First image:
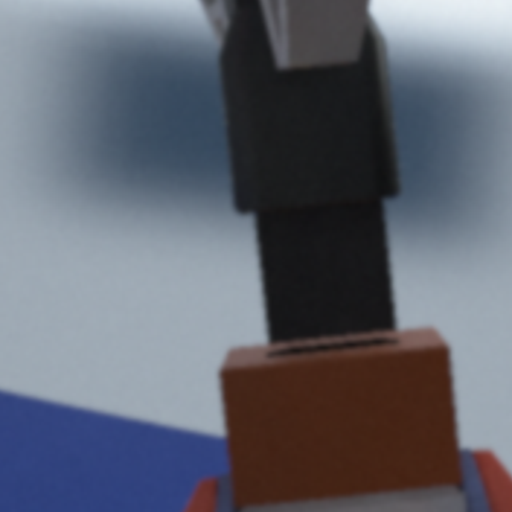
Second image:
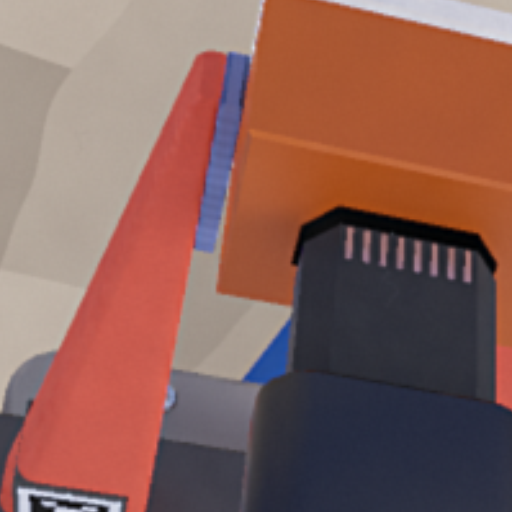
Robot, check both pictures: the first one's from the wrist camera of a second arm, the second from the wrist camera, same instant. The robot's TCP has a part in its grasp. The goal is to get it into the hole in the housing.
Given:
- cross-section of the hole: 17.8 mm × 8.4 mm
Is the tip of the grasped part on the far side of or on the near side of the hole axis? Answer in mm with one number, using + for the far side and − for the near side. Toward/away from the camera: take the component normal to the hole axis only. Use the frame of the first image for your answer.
0
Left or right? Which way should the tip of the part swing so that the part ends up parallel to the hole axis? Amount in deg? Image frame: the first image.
0 degrees
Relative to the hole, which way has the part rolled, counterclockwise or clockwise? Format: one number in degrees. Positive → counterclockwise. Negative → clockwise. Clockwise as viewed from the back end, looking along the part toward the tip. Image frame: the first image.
0
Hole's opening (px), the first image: (332, 346)
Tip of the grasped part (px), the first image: (332, 334)
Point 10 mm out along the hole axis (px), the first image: (325, 273)
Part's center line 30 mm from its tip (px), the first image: (308, 112)
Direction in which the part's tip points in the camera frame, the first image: [0.11, 0.99, 0.00]
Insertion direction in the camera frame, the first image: [0.11, 0.99, 0.00]
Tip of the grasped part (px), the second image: (399, 266)
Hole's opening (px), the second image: (398, 252)
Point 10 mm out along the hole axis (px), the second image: (395, 339)
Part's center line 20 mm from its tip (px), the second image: (391, 451)
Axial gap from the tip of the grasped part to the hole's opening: 2 mm
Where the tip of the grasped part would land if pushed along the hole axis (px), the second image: (400, 252)
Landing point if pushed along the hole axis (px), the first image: (333, 346)
